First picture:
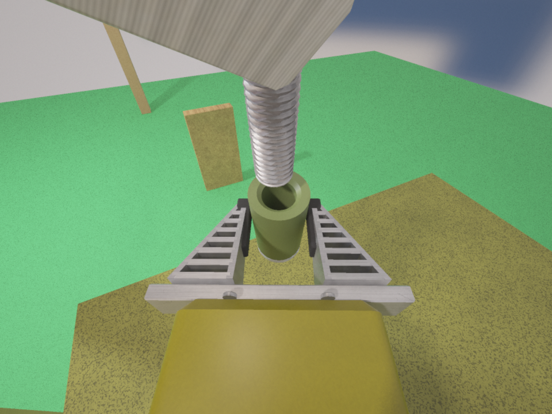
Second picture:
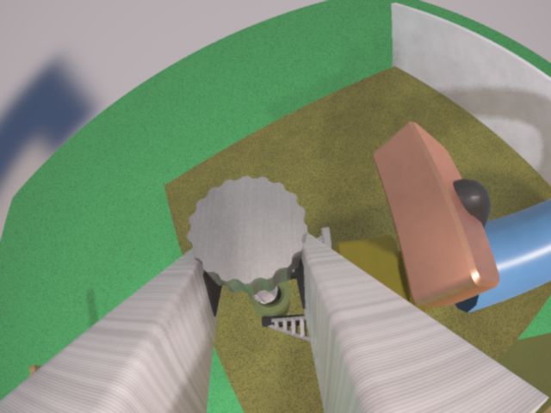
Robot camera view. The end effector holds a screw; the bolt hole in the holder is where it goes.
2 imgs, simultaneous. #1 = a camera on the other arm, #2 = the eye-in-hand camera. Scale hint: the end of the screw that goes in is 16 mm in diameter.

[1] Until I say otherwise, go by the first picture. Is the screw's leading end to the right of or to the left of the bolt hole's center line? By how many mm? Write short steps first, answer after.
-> Leading end at (274, 172), bolt hole at (278, 192)
Gap along the axis ≈ 11.3 mm
Pushed straight in, it lands at (274, 188)
Its miss has a component of 4.4 px left
Scale that way ≈ 2.21 px/mm
Offset = 4.4 / 2.21 = 2.0 mm
Final answer: left, 2.0 mm
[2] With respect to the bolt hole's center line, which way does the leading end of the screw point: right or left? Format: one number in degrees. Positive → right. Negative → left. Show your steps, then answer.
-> Leading end at (274, 172)
30 mm back along its center line: (272, 108)
If it were straight, that would be at (272, 108)
The difference has a component of 0.0 px left
At about 3.31 px/mm, that's 0.0 / 3.31 = 0.0 mm
Its tail end leans asin(0.0 / 30) = 0° that way
Final answer: 0
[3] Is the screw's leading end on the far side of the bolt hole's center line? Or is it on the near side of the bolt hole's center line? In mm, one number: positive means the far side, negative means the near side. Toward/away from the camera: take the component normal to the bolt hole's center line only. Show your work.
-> The first picture: leading end at (274, 172), bolt hole at (278, 192)
The second picture: leading end at (264, 291), bolt hole at (269, 292)
Let g be the gap along the axis, d the offset away from the first picture's camera, and s the offset to the right in the first picture
s ≈ -2.0 mm
In the first picture it looks 8.2 mm out along the axis: 0.57 g + 0.82 d + 0.01 s = 8.2
In the second picture it looks -2.5 mm across the axis (right is positive): -0.98 d + 0.19 s = -2.5
Solving: g = 11.3 mm, d = 2.2 mm
Final answer: 2.2
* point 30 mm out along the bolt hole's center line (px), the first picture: (279, 142)
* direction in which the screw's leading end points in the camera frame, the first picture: [0.01, 0.52, 0.86]
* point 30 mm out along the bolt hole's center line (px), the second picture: (266, 280)
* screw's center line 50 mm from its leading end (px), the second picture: (257, 265)
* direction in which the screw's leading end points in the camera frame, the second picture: [0.03, 0.53, 0.84]
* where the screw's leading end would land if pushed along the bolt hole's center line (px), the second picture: (266, 295)
